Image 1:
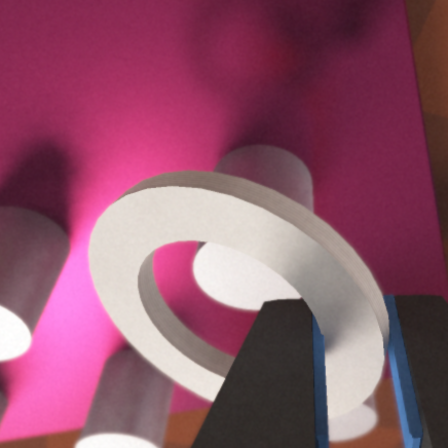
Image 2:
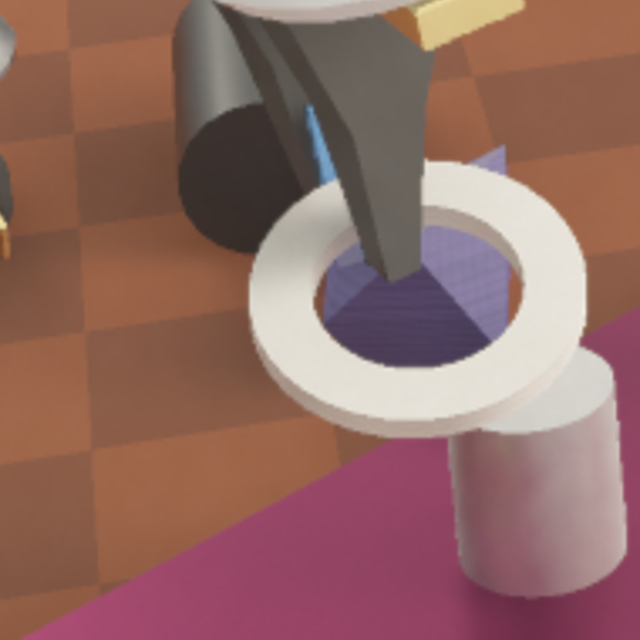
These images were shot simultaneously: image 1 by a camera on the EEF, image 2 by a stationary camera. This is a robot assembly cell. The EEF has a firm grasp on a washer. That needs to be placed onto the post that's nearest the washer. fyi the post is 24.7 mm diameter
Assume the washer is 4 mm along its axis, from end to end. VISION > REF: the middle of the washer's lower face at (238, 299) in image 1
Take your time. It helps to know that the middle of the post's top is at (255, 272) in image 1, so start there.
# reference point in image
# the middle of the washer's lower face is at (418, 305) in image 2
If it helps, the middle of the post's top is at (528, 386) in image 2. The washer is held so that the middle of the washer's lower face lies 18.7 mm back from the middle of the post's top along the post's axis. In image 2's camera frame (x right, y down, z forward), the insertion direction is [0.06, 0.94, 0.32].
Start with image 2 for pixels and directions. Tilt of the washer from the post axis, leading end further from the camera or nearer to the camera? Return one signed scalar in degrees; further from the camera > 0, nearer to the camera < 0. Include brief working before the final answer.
If it were straight, the washer would be seen about 61° from end-on
It's seen about 41° from end-on
Its back end leans 61 - 41 = 20° nearer to the camera, so its leading end points further from the camera
So: 20

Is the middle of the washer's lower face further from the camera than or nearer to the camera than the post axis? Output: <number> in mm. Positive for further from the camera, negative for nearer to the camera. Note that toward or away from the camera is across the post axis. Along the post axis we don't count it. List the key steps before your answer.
Image 2: leading end at (418, 305), post at (528, 386)
Image 1: leading end at (238, 299), post at (255, 272)
Let g be the gap along the axis, d the offset away from image 2's camera, and s the offset to the right in image 2
s ≈ -14.4 mm
In image 2 it looks 12.7 mm out along the axis: 0.86 g + 0.51 d + 0.01 s = 12.7
In image 1 it looks -2.3 mm across the axis (right is positive): 0.96 d - 0.27 s = -2.3
Solving: g = 18.8 mm, d = -6.4 mm
So: -6.4

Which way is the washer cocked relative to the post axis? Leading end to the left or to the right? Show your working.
Leading end at (418, 305)
10 mm back along its center line: (417, 257)
If it were straight, that would be at (412, 242)
The difference has a component of 3.5 px to the right
At about 7.22 px/mm, that's 3.5 / 7.22 = 0.5 mm
Its back end leans asin(0.5 / 10) = 3° that way, so its leading end points to the left
So: left
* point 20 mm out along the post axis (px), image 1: (248, 363)
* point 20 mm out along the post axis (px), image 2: (517, 263)
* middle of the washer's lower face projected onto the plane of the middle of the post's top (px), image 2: (430, 421)
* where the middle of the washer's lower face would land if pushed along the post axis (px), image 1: (246, 215)

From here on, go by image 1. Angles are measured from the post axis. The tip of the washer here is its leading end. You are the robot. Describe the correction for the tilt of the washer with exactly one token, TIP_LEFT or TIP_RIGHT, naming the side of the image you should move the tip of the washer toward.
TIP_LEFT

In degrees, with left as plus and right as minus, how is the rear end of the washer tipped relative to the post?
+20°
